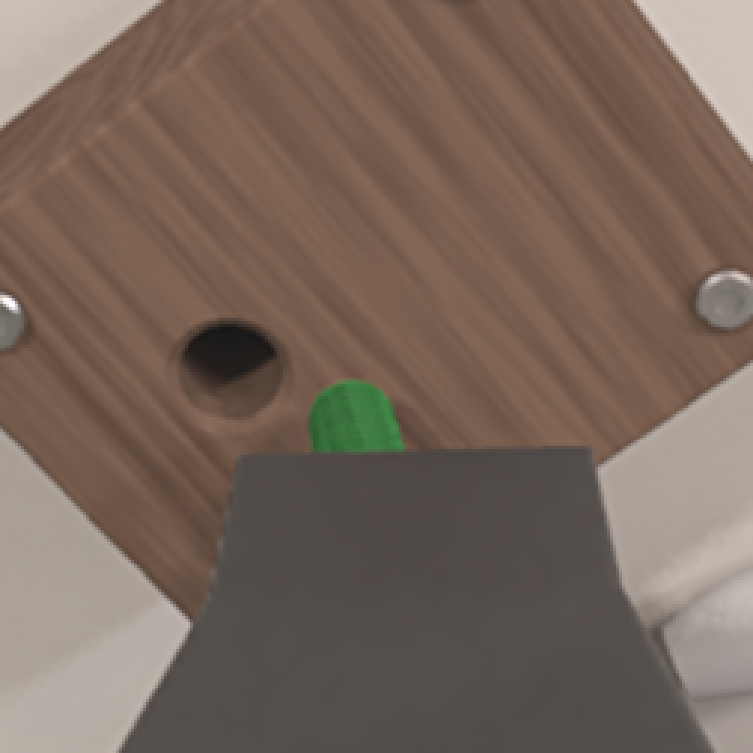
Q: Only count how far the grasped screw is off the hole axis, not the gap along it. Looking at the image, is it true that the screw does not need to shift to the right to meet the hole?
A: Yes
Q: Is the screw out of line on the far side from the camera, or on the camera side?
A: On the far side from the camera, 0.7 mm.
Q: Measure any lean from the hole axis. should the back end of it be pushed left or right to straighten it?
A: left
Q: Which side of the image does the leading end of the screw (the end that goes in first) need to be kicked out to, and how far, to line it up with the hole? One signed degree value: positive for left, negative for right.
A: -4.7°
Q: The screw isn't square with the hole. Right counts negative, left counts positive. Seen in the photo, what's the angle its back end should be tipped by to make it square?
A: 4.7°
